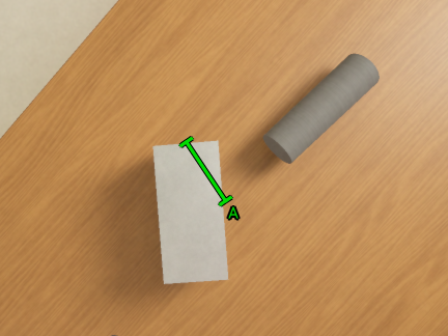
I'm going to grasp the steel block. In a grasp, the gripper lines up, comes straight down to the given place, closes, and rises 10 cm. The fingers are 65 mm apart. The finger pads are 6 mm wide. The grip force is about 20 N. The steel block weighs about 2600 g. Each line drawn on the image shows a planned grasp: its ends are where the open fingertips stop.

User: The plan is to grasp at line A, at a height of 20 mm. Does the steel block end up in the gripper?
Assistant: No
